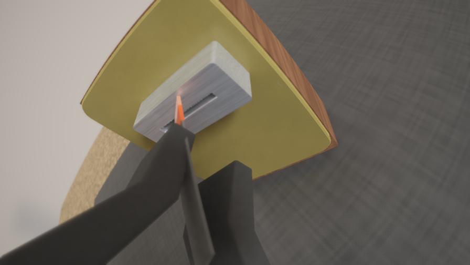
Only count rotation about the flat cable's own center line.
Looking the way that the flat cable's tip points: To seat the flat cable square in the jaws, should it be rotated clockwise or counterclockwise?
Clockwise

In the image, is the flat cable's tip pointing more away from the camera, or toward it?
Away

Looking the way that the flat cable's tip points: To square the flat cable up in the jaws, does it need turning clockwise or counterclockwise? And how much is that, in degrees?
29° clockwise

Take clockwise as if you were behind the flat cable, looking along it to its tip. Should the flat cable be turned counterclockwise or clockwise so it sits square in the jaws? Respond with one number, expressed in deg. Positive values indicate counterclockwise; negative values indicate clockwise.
-29
